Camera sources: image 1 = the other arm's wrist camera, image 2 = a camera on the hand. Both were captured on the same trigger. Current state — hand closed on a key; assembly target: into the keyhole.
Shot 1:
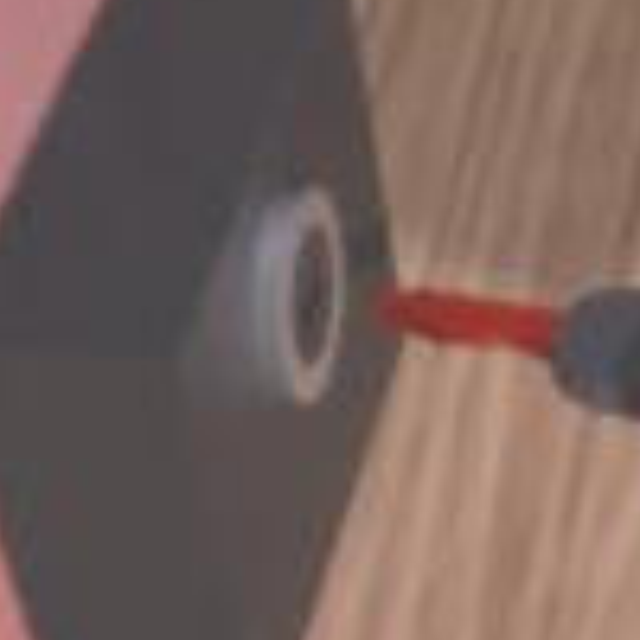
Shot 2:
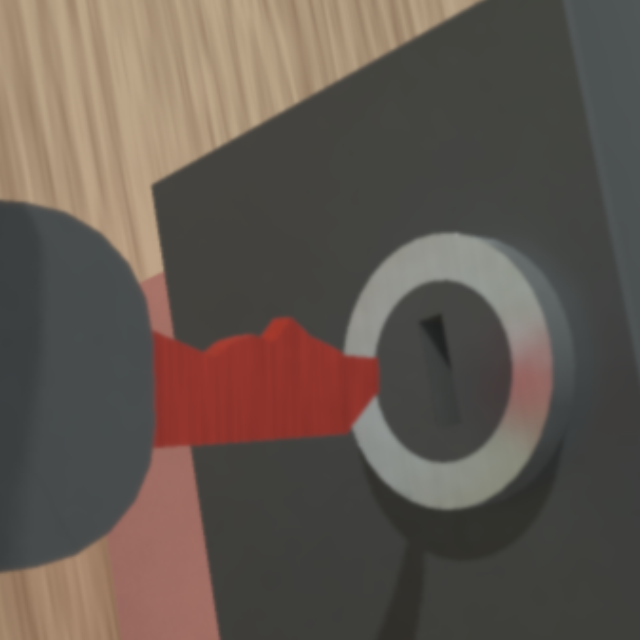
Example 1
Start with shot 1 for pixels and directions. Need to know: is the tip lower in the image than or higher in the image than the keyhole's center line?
lower

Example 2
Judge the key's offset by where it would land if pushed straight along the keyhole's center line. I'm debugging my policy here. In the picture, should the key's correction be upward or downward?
Upward

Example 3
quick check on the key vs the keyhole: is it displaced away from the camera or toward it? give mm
away from the camera, 1 mm

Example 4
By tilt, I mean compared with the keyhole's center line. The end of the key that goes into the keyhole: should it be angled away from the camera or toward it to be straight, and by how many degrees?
Away from the camera, 4°

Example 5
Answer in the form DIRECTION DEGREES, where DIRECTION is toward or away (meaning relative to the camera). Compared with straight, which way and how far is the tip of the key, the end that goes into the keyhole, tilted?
toward 4

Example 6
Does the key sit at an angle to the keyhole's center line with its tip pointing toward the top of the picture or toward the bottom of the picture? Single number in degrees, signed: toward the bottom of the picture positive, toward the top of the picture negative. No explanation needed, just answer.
-5

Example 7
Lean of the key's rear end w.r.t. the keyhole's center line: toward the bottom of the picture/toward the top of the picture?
down

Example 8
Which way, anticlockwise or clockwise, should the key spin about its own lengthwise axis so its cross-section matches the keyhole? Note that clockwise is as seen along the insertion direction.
anticlockwise

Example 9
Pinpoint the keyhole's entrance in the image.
(312, 296)

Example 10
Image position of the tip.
(379, 310)

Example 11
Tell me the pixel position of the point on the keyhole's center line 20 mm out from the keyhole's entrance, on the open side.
(509, 310)

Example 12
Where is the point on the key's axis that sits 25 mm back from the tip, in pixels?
(626, 350)

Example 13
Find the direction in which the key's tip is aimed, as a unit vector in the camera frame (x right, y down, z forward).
[-0.98, -0.17, 0.05]

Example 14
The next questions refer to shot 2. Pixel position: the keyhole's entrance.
(440, 371)

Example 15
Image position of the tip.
(369, 374)

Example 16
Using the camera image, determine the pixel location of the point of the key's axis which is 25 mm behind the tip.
(33, 385)

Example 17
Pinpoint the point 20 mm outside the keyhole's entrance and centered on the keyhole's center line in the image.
(234, 370)

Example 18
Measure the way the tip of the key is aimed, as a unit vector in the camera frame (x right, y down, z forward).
[0.69, -0.03, 0.72]

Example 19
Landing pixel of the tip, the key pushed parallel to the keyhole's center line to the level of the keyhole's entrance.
(429, 374)

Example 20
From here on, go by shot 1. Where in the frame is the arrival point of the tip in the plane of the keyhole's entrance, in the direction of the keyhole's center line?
(314, 305)
